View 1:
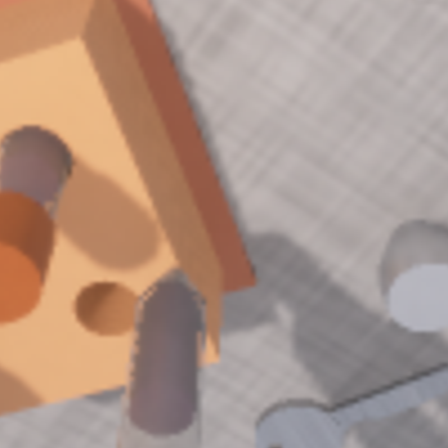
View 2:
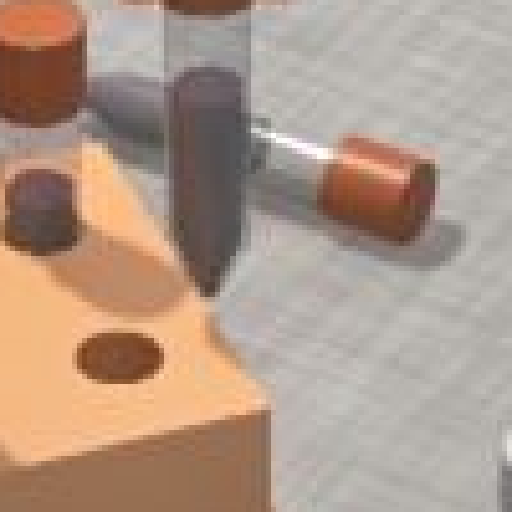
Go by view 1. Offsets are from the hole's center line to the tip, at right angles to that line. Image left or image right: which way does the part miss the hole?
Image right
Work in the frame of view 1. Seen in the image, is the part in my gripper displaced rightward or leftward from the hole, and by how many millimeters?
Rightward, 12 mm
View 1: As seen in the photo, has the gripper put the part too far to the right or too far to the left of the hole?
It has put it too far to the right.
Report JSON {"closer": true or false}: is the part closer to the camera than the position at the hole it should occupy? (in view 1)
{"closer": true}
